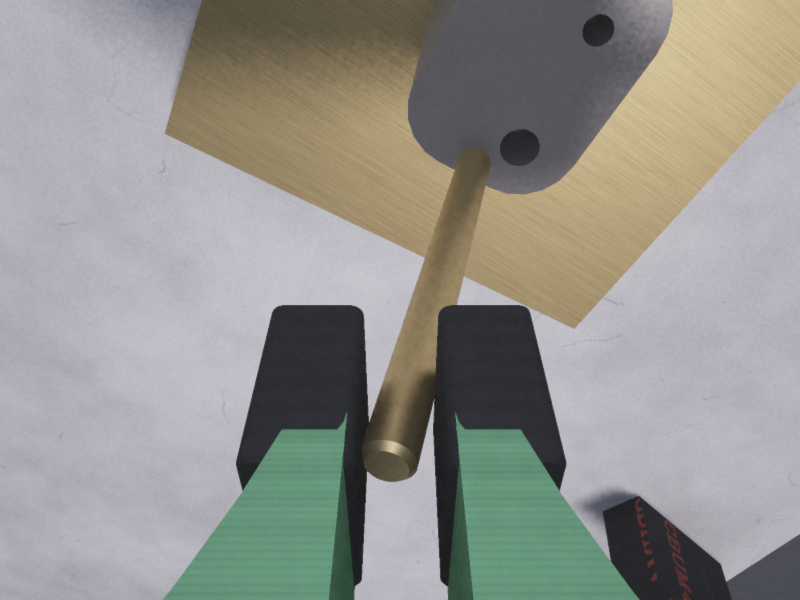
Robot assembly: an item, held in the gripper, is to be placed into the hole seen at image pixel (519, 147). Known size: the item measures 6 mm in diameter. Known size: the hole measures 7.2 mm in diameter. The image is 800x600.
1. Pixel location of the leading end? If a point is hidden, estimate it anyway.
[474, 161]

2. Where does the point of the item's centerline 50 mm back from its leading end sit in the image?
[426, 328]

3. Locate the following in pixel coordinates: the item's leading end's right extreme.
[487, 160]

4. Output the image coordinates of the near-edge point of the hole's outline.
[519, 129]

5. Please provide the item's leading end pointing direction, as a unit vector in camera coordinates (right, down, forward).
[0.21, -0.58, 0.79]

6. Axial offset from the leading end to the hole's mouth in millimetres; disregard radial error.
2.0 mm

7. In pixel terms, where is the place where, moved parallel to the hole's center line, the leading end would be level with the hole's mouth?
[474, 156]

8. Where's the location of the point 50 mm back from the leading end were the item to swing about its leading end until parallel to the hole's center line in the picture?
[469, 338]

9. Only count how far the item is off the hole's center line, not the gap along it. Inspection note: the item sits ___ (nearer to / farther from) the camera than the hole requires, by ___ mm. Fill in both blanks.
Farther from, 1.1 mm

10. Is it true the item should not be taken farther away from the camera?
Yes

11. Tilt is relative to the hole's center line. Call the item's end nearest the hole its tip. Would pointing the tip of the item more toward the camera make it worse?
No

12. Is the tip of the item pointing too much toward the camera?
No

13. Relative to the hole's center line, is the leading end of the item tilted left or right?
Right

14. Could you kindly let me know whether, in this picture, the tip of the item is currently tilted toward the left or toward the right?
The tip is tilted toward the right.
